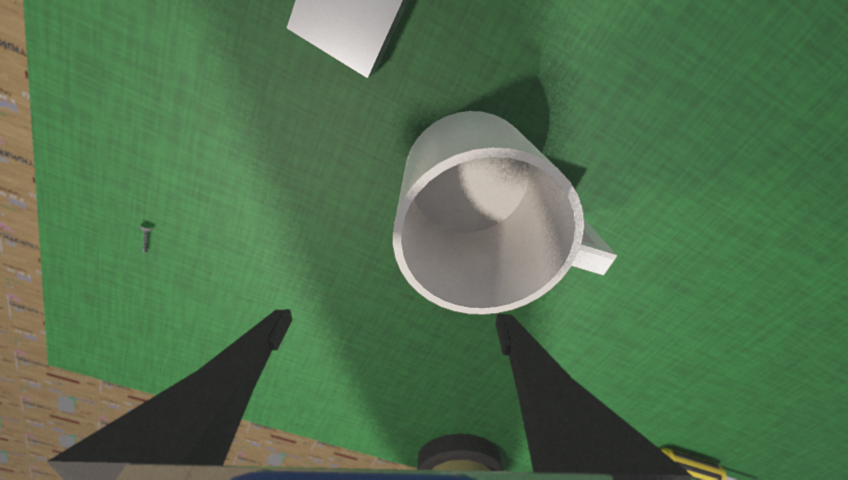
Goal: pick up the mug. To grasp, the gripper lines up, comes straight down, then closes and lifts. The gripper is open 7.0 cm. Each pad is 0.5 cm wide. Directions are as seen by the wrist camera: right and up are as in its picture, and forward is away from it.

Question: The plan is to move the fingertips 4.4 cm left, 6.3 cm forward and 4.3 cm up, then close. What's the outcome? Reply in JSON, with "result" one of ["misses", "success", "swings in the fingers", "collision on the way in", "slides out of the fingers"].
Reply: {"result": "collision on the way in"}

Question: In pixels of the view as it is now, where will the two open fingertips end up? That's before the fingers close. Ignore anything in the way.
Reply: (253, 206) and (386, 209)

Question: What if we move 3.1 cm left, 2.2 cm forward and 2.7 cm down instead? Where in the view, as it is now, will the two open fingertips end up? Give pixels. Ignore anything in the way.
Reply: (237, 368) and (409, 372)

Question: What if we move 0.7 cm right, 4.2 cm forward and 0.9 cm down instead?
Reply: (341, 313) and (492, 316)
